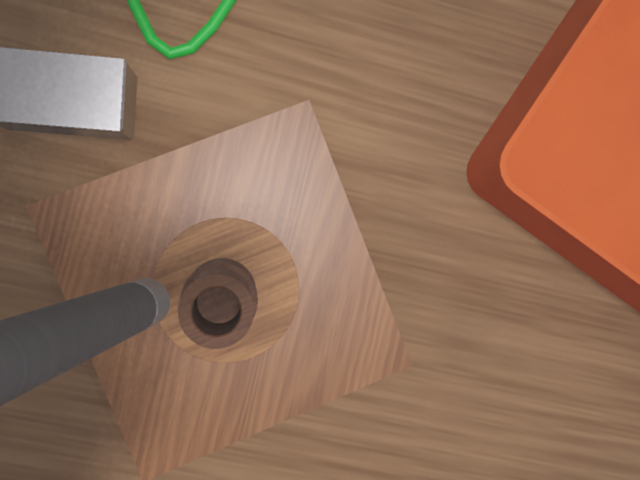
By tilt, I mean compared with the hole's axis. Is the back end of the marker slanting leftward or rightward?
It slants leftward.
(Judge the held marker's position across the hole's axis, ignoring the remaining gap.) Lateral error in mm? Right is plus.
-20.7 mm
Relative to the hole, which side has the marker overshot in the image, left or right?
Left
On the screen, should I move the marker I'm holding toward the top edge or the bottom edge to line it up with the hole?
bottom
